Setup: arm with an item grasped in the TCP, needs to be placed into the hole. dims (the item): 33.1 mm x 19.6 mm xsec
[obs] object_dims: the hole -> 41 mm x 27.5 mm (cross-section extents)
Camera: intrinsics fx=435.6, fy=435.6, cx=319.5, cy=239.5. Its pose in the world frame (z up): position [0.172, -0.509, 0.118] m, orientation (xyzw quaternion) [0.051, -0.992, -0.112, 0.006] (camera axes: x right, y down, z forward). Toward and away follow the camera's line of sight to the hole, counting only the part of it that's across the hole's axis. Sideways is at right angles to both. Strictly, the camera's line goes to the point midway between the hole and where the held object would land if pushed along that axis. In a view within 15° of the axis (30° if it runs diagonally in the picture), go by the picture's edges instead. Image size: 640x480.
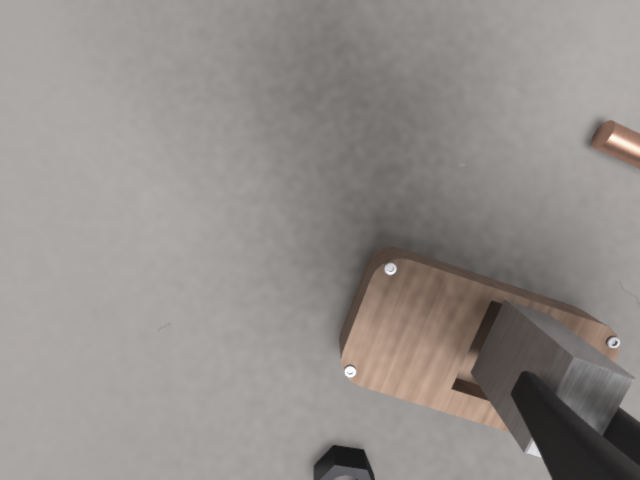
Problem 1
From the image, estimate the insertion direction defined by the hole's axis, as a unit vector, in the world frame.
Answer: [0.00, 0.00, -1.00]
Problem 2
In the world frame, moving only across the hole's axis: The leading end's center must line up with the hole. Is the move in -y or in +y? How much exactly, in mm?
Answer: +y, 6.2 mm
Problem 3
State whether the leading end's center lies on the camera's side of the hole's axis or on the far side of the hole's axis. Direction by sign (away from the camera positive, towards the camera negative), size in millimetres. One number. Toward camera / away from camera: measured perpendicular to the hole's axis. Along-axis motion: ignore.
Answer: -3.2
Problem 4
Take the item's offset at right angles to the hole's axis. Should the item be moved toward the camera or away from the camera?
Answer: away from the camera
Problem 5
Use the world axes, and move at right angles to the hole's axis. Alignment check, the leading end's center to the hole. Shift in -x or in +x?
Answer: +x
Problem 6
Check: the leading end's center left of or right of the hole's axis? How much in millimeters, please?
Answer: right, 5.4 mm
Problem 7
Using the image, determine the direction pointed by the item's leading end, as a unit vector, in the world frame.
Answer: [0.00, 0.00, -1.00]
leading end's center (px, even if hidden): (509, 343)
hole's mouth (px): (501, 355)
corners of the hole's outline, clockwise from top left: (491, 300), (554, 321), (511, 408), (450, 389)
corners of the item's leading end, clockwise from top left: (505, 300), (547, 315), (513, 384), (471, 371)
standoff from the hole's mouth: 1.3 mm
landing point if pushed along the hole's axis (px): (507, 342)
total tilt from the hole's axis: 0.4 degrees
